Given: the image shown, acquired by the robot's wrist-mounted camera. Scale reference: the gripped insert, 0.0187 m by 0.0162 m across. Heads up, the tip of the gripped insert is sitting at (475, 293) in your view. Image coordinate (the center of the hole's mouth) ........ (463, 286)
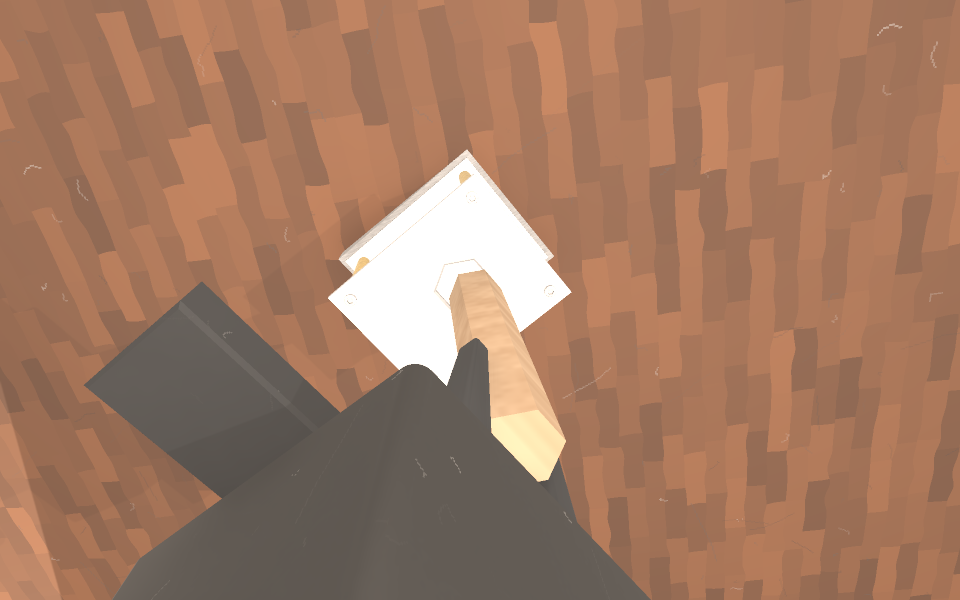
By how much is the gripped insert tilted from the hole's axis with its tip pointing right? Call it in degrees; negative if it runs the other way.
-1.3
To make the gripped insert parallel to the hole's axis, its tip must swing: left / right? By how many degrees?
Right, 1.3°
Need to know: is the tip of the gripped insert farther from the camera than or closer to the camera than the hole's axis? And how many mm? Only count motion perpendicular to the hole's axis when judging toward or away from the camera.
Farther, 3 mm
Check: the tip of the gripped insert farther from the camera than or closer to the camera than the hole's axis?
Farther
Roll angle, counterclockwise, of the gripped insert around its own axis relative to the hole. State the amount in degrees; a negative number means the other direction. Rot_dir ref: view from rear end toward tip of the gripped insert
-0.4
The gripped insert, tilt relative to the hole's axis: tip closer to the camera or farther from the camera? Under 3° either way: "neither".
neither
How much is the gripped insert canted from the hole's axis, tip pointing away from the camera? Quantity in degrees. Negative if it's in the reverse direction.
0.9
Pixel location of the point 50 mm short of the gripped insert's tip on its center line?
(490, 348)
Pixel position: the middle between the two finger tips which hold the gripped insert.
(503, 381)
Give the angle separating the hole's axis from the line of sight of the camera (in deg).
18.4°
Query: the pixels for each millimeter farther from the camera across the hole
2.7
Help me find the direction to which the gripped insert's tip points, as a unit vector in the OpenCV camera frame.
[-0.09, -0.31, 0.94]
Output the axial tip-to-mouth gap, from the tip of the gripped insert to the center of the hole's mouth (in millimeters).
0 mm
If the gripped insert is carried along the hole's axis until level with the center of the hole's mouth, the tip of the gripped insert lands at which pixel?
(475, 293)
